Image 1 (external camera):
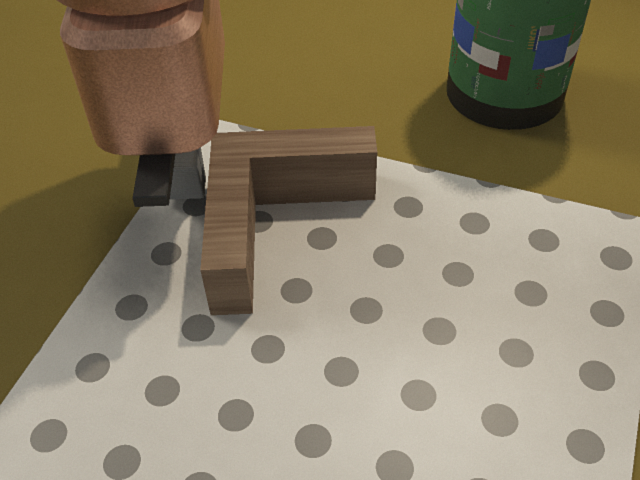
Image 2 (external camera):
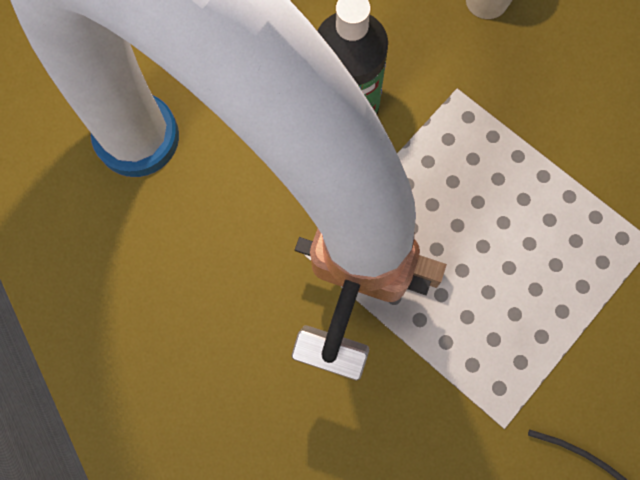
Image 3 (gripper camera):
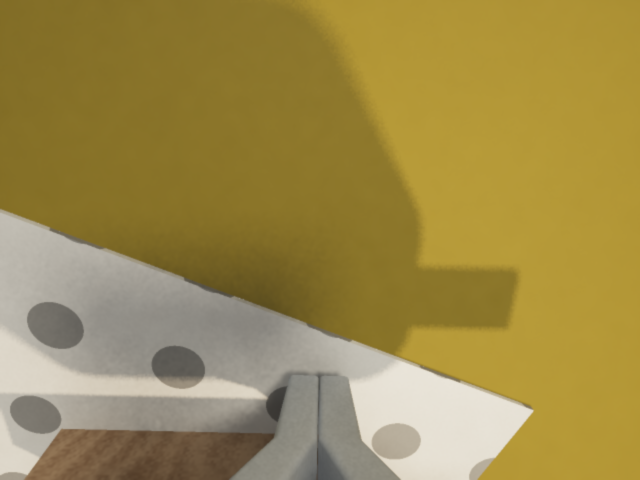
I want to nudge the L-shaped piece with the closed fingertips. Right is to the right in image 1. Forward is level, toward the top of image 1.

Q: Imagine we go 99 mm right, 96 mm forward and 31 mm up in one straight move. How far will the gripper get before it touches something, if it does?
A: About 9 mm
